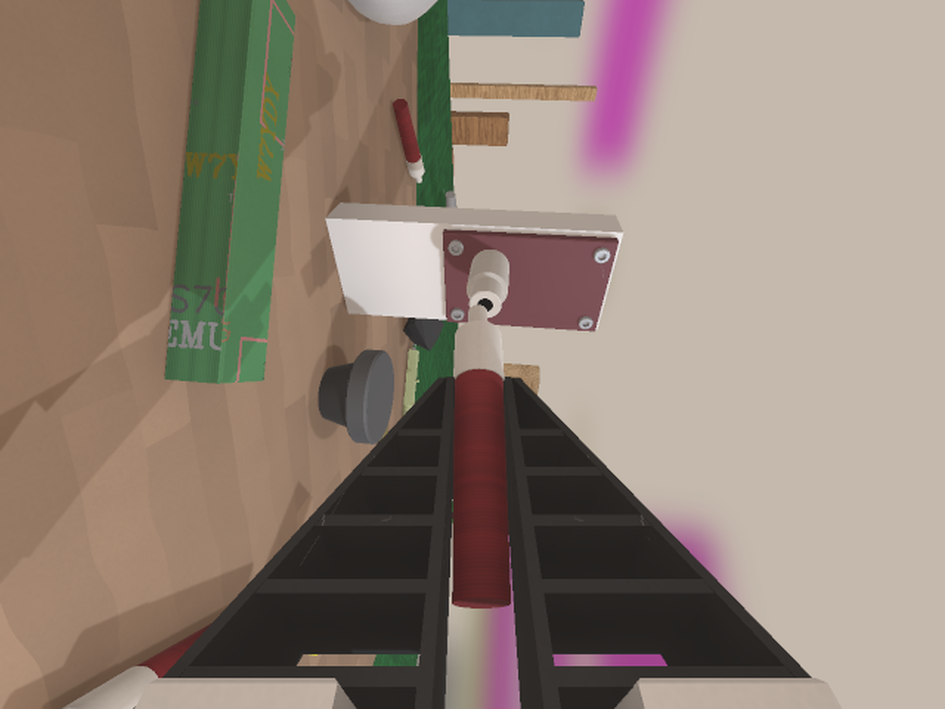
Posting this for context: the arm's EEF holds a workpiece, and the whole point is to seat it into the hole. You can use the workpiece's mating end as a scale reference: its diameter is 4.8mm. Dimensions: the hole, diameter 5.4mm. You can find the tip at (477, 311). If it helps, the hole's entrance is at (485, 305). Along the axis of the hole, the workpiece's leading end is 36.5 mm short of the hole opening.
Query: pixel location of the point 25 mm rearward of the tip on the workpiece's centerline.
(478, 391)

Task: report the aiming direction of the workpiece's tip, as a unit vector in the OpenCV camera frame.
[0.00, -0.76, 0.65]

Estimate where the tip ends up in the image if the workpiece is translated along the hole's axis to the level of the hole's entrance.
(487, 247)

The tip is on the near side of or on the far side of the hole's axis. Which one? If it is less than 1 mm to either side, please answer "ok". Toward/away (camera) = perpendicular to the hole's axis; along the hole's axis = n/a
near side

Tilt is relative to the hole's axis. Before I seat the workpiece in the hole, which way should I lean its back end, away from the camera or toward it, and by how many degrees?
Toward the camera, by 8 degrees.

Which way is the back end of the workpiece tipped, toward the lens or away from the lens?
Away from the lens

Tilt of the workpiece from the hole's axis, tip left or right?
left

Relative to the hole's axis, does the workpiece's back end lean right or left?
right
